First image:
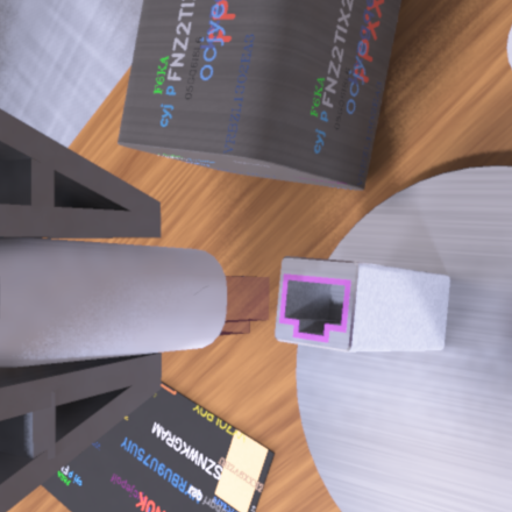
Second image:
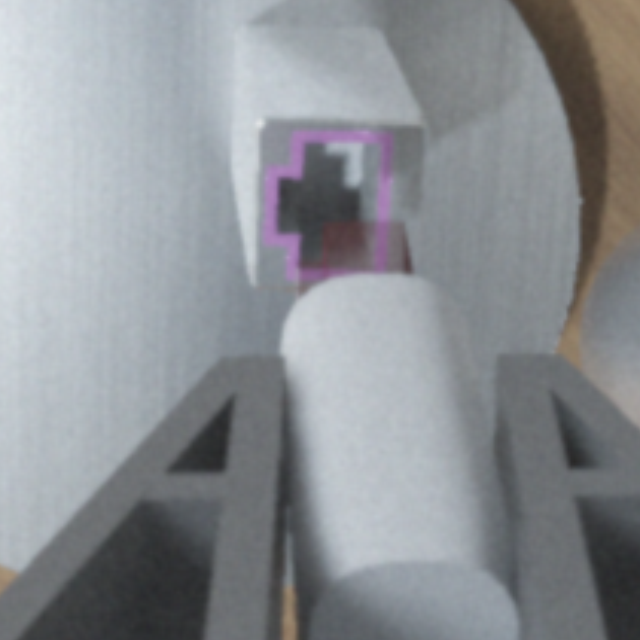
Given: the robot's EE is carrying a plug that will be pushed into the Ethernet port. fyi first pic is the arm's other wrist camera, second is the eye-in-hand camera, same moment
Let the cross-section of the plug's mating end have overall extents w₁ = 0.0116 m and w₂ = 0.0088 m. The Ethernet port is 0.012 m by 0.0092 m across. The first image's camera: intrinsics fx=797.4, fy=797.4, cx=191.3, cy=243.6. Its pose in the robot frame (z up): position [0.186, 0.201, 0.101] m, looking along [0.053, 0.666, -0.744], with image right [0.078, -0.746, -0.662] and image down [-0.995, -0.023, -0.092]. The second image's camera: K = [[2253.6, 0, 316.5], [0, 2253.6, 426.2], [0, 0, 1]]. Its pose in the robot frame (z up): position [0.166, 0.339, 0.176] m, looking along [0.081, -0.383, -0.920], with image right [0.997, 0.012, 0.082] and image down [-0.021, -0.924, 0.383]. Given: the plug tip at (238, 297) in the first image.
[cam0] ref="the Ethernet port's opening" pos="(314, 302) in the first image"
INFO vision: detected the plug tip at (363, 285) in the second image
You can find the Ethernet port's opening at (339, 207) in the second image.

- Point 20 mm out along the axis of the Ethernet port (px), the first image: (245, 297)
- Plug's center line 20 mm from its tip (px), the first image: (159, 298)
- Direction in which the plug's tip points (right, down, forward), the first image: [0.59, 0.05, 0.81]
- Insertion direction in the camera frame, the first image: [0.66, 0.09, 0.74]
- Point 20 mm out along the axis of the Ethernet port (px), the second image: (361, 278)
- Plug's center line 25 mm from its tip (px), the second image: (382, 431)
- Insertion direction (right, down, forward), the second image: [-0.08, -0.38, 0.92]
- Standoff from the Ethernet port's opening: 21.9 mm
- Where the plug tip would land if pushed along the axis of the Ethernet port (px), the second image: (339, 207)
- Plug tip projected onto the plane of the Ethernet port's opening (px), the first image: (313, 302)

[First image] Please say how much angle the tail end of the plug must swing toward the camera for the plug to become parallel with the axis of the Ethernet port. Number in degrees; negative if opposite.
-6

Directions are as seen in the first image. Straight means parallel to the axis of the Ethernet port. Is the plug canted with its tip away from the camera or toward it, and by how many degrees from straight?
Tip away from the camera, 6°

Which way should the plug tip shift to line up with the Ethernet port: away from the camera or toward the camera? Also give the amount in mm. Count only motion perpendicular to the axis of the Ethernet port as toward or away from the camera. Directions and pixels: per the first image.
0.0 mm

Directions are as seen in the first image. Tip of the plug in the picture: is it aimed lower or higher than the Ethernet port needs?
higher

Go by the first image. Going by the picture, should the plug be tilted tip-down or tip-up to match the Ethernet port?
tip-down

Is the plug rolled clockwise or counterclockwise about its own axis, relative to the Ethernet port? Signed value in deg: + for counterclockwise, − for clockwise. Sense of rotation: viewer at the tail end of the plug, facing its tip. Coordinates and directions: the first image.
+4
